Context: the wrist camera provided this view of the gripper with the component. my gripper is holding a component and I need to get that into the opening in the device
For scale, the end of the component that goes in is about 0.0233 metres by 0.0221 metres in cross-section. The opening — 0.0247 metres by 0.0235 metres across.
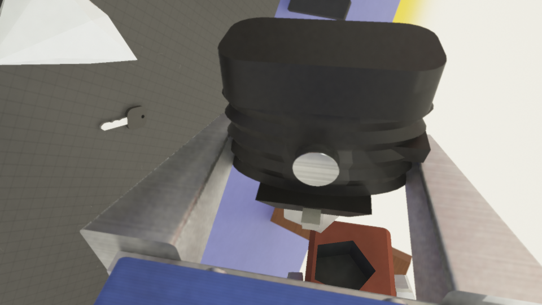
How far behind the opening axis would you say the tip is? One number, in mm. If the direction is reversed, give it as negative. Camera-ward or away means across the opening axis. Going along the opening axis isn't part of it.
6.2

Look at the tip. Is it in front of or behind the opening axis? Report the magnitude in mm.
6.2 mm behind

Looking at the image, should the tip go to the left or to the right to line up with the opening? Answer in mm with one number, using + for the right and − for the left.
15.0

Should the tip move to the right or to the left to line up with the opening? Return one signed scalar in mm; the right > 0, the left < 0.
15.0

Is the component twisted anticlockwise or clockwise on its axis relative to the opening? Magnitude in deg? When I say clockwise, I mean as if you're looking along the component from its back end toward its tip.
0 degrees

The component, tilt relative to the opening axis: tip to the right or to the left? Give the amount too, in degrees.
1 degree right

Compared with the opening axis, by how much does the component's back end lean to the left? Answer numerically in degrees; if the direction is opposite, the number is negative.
1

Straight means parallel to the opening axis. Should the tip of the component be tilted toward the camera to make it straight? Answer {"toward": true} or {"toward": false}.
{"toward": false}

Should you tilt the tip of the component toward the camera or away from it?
away
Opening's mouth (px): [342, 265]
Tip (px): [313, 207]
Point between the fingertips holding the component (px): [320, 134]
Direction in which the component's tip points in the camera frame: [0.03, 0.75, 0.66]
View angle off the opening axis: 30 degrees
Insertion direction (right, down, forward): [0.01, 0.72, 0.69]
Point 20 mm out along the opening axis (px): [349, 238]
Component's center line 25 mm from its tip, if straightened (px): [318, 159]
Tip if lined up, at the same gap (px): [352, 230]
